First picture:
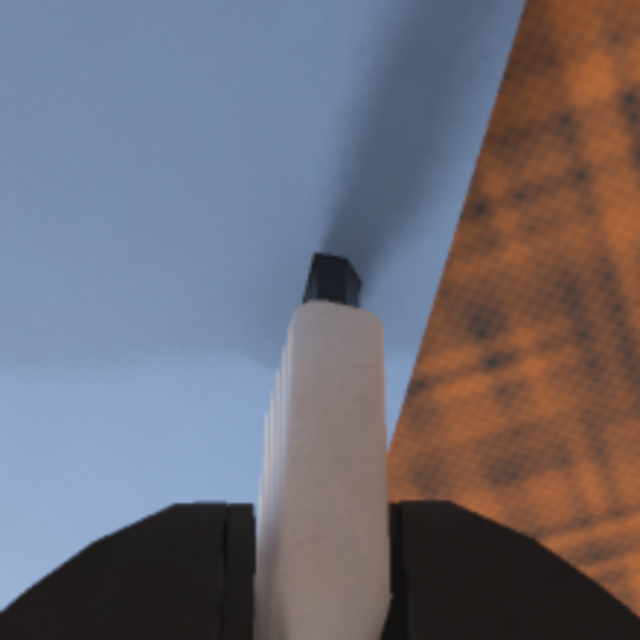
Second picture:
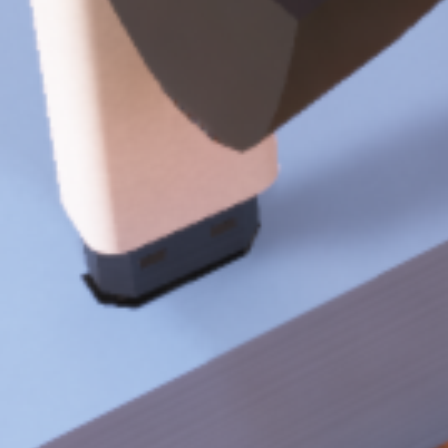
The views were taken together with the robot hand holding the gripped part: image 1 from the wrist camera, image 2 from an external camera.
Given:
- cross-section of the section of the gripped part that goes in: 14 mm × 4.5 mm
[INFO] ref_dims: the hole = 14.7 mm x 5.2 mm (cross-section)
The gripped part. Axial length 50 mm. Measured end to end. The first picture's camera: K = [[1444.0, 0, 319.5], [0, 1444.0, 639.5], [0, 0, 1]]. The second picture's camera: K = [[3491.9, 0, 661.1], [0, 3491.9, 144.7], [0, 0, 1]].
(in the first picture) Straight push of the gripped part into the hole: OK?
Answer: Yes. It's lined up and straight, so slide it straight in.
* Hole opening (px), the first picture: (325, 322)
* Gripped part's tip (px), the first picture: (323, 321)
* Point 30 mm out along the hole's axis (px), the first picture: (325, 530)
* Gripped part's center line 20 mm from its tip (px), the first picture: (320, 449)
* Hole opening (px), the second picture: (177, 258)
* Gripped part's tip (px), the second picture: (178, 253)
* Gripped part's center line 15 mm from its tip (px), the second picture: (166, 140)
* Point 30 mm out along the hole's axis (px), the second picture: (149, 29)
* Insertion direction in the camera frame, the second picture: [-0.04, 0.58, 0.81]
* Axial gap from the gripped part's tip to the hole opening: 0.3 mm
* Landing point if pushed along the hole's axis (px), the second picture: (178, 255)
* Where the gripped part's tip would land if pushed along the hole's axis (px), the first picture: (323, 319)
